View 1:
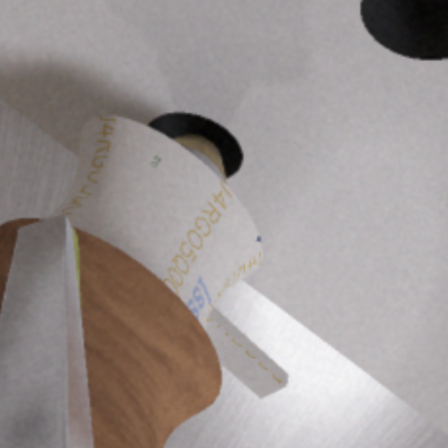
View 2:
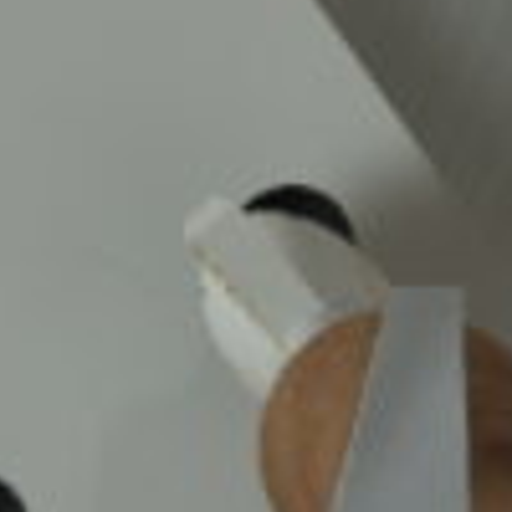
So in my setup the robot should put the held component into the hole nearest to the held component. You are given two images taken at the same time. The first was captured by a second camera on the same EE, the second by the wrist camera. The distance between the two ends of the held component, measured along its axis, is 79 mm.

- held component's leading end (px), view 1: [195, 156]
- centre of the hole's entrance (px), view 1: [193, 148]
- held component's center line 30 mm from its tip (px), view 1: [110, 305]
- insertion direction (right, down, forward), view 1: [0.38, -0.82, 0.42]
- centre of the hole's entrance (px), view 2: [287, 255]
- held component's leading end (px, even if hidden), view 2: [281, 285]
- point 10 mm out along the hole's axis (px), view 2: [325, 281]
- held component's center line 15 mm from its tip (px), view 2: [339, 361]
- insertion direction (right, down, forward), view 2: [-0.45, -0.20, 0.87]
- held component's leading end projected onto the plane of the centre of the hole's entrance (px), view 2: [269, 277]
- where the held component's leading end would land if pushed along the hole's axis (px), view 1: [202, 138]
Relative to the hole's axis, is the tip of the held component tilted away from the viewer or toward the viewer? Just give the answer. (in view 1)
away
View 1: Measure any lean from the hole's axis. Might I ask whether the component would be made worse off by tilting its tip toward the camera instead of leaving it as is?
No
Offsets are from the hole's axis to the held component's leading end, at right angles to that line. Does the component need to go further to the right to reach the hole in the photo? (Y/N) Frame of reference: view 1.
N
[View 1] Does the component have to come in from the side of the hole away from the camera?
No
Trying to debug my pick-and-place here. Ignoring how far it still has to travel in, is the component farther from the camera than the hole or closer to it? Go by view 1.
Closer
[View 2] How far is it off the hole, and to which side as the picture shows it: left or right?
1.9 mm to the left
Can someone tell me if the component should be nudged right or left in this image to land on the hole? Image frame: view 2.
It should be nudged right.
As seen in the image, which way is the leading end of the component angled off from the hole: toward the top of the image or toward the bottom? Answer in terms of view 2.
top
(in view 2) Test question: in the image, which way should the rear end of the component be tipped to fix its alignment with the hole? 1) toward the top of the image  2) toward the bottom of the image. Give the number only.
1
